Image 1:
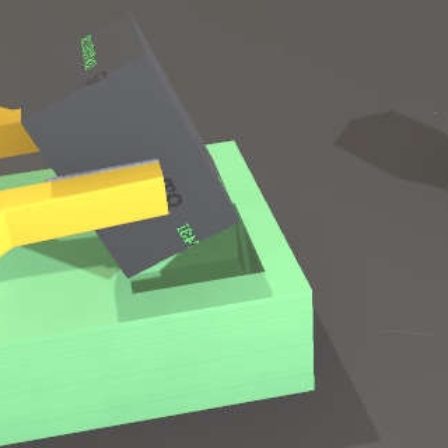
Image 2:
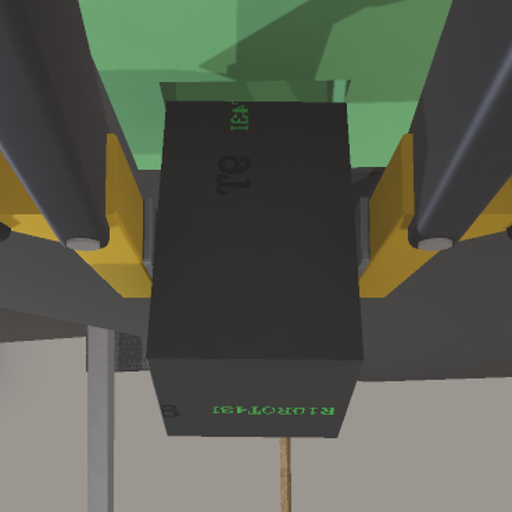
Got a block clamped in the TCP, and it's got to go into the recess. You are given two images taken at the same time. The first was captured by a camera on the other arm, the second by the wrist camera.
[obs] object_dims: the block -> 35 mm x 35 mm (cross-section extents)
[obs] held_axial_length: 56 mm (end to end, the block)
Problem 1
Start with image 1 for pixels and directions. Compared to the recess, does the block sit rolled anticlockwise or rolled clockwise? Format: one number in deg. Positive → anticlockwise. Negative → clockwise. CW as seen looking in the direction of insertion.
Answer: 0.0

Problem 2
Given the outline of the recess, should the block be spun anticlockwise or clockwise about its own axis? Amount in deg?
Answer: 0.0 deg

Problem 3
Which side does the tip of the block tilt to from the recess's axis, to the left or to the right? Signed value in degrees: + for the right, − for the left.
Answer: 21.3

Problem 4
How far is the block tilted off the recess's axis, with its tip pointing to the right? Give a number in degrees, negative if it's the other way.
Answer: 21.3

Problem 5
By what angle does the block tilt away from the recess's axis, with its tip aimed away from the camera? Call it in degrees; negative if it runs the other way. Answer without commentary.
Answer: 3.8

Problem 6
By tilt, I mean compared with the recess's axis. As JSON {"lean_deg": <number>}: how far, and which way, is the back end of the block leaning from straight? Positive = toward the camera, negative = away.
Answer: {"lean_deg": 3.8}
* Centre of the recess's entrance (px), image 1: (187, 244)
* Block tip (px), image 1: (173, 215)
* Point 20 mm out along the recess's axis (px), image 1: (181, 187)
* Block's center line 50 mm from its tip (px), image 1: (90, 81)
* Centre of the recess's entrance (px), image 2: (253, 122)
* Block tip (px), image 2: (254, 163)
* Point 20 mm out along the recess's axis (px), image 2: (254, 210)
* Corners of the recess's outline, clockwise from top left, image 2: (158, 82), (351, 80), (328, 153), (176, 155)
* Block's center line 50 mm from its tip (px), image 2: (253, 371)
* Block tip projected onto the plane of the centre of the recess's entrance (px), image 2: (254, 115)
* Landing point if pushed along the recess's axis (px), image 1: (176, 245)

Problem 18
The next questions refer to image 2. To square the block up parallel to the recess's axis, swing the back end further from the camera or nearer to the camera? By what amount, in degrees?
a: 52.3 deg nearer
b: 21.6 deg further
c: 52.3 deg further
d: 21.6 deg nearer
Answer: b

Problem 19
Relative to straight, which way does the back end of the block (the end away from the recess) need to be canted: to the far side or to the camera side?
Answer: Far side
